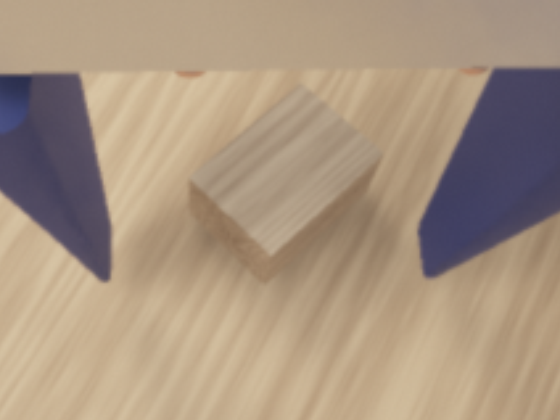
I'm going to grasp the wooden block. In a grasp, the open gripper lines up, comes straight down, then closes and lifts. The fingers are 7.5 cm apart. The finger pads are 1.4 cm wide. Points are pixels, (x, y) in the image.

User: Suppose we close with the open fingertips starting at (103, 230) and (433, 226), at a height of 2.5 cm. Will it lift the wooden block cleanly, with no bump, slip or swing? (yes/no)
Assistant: no
